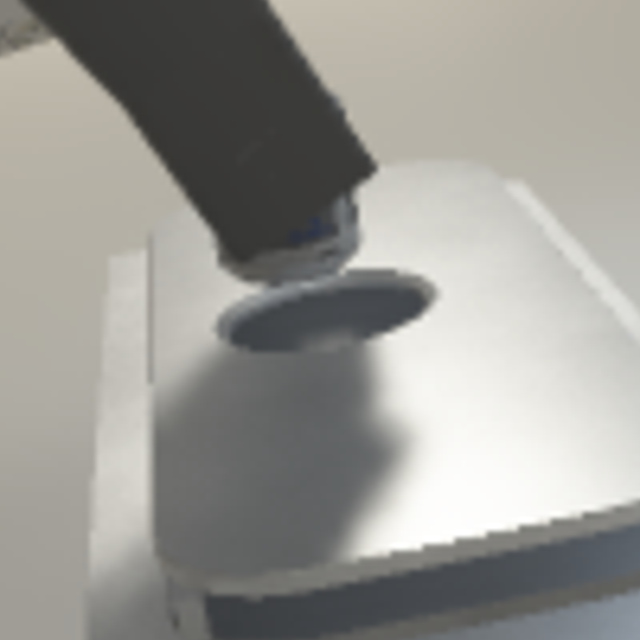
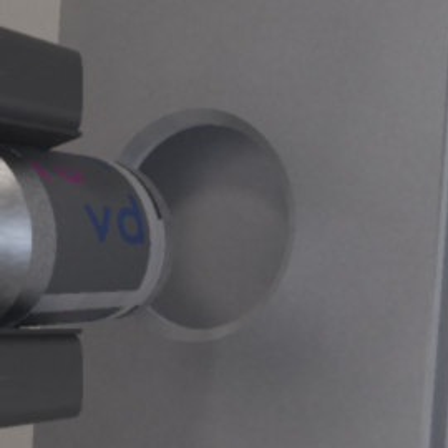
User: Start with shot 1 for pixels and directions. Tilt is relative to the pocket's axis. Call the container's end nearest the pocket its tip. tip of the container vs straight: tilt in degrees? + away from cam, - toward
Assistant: +5°
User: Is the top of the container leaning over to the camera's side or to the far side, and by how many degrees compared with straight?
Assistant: To the camera's side, 5 degrees.
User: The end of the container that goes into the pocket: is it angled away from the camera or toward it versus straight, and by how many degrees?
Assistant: Away from the camera, 5°
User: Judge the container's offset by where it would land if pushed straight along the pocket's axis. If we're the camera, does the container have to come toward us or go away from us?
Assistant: away from us
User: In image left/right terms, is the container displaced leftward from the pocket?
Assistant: Yes
